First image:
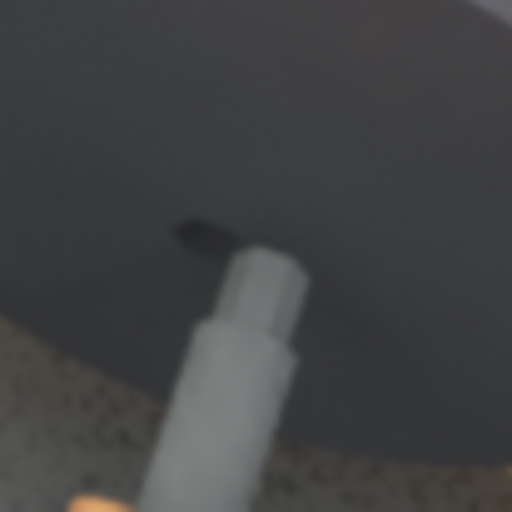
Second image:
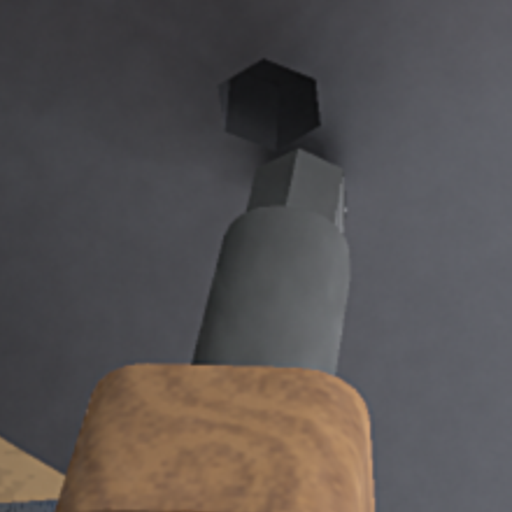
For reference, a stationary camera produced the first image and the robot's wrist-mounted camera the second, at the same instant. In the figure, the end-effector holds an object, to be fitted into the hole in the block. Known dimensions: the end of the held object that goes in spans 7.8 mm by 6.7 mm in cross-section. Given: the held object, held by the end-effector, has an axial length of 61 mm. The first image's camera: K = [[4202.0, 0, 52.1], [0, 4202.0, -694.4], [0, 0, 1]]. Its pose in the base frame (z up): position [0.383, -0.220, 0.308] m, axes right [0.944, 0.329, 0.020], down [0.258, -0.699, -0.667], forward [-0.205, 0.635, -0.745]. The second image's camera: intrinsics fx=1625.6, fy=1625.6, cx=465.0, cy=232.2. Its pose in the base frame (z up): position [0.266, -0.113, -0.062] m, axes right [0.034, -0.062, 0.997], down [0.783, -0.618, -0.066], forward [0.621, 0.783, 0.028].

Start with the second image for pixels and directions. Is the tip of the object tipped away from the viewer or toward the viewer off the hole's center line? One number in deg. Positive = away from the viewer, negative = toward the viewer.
-1.4
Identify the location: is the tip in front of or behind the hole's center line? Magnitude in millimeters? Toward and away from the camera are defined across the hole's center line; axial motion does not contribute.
Behind, 6.6 mm
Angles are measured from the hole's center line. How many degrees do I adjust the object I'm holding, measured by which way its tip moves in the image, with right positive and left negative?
-6.1°
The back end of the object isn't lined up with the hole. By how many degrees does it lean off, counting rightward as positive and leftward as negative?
-6.1°
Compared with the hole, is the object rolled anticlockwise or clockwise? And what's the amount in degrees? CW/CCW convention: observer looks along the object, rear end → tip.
Clockwise, 1.7°
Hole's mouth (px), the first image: (210, 242)
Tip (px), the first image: (272, 265)
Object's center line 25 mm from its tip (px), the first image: (197, 494)
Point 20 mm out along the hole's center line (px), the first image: (148, 413)
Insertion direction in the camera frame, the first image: [0.33, -0.70, 0.64]
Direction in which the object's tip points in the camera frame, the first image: [0.32, -0.77, 0.55]
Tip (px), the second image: (302, 186)
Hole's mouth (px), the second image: (269, 105)
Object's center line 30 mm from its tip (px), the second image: (243, 474)
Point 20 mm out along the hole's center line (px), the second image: (260, 274)
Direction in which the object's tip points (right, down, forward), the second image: [0.05, -0.63, 0.78]
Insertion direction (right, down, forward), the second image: [-0.06, -0.62, 0.78]
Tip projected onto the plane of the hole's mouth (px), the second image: (302, 177)
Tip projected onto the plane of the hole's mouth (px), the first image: (276, 254)
